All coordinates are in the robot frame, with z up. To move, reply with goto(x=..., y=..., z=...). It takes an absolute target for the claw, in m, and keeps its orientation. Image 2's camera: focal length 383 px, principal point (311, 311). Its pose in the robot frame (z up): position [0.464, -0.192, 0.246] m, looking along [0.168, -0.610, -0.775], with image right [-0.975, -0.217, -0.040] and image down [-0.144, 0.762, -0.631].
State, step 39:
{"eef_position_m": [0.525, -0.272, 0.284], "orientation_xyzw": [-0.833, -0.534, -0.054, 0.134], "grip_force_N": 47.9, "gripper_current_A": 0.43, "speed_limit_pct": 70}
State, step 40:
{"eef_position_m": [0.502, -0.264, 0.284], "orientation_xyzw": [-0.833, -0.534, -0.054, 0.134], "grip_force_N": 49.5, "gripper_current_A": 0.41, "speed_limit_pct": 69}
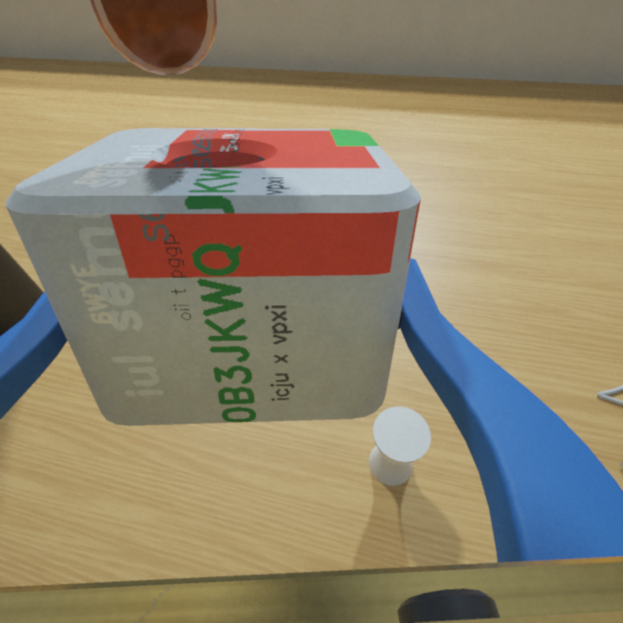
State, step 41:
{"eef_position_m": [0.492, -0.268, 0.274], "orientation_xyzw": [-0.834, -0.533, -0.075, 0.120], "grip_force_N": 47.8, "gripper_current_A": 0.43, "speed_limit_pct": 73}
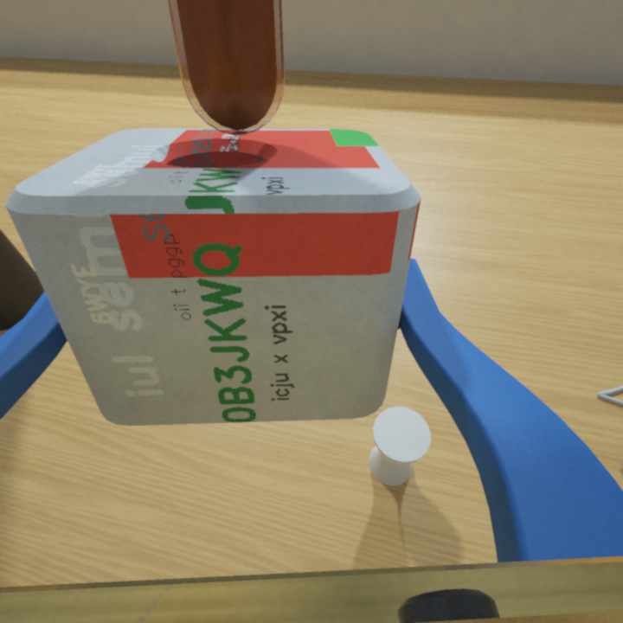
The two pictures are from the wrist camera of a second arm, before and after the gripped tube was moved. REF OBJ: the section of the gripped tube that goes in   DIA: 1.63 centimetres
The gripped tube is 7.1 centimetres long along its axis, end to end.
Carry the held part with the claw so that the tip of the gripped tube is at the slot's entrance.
goto(x=0.495, y=-0.263, z=0.273)

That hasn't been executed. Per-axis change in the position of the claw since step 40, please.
[-0.010, -0.004, -0.010]
